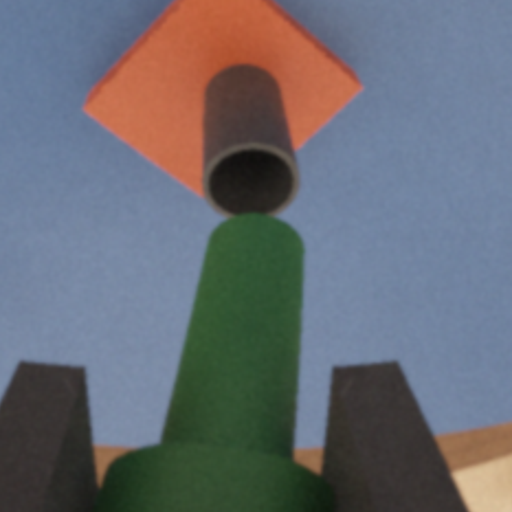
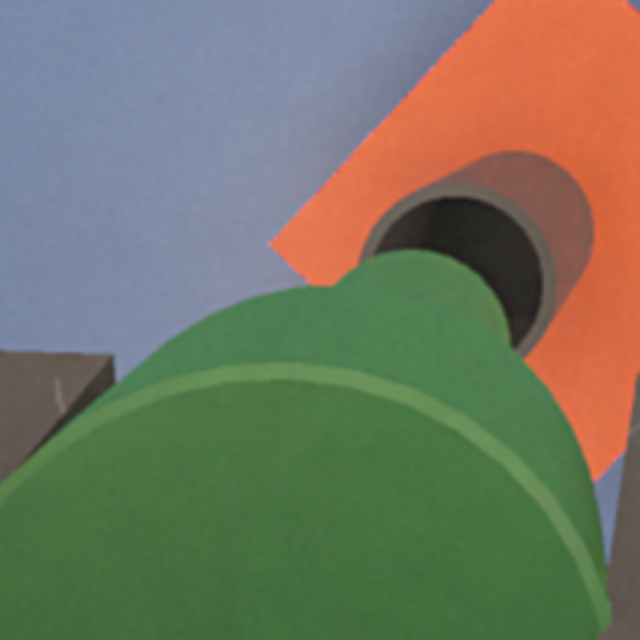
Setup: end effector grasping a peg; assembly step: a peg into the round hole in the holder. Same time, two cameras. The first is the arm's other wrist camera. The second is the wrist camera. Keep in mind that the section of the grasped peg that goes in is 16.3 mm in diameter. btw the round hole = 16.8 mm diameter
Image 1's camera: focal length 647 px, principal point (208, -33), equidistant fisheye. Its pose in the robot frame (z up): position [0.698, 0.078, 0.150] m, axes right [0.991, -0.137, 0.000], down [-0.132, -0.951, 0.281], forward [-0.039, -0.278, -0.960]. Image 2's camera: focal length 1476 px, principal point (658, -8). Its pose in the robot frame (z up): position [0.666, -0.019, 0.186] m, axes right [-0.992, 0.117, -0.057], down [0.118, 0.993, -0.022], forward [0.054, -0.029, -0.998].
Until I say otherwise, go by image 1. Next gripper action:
Swing the peg's tail end 8° right, pivoting on its tip. Shift the peg 0.2 cm away from the camera. Then guide it straight in.
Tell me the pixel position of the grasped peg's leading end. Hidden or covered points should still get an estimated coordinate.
(256, 244)
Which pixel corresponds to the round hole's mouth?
(251, 184)
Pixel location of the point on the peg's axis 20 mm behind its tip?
(244, 331)
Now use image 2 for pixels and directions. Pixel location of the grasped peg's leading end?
(410, 347)
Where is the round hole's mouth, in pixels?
(455, 284)
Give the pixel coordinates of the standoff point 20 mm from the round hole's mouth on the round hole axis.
(408, 326)
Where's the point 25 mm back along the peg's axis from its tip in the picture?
(379, 429)
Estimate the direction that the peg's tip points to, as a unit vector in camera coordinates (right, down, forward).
[-0.09, 0.03, 1.00]
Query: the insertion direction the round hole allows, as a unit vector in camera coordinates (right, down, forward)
[0.06, 0.02, 1.00]
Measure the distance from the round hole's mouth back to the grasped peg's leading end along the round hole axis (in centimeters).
2.0
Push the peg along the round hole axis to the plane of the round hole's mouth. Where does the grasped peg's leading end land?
(458, 301)
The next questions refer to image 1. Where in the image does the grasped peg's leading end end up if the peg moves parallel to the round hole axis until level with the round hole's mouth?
(250, 177)
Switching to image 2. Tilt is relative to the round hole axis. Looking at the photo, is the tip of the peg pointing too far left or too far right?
It's pointing too far left.
